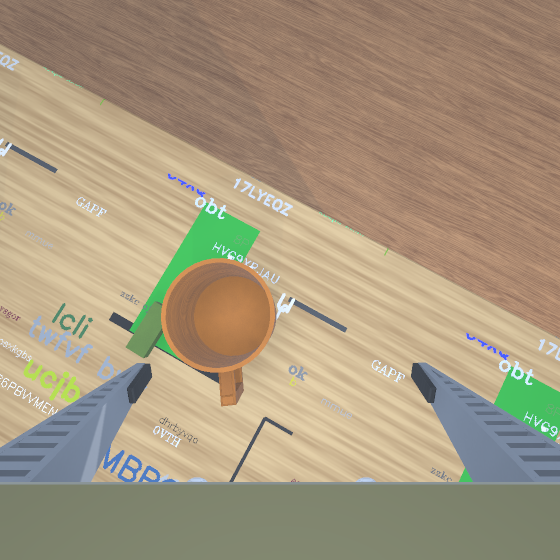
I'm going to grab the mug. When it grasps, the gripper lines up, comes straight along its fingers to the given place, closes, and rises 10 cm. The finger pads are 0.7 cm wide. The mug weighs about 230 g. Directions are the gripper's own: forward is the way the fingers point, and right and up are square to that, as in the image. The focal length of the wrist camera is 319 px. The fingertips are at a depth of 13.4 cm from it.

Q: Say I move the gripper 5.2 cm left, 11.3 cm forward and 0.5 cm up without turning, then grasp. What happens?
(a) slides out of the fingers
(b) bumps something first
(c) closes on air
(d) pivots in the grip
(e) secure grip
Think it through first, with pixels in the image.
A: Open fingertips: (139, 277) and (284, 277)
Their height above the table: 9.1 cm
Way in: clear.
Between the pads: nothing. They close 0.6 cm short of it.
Answer: c
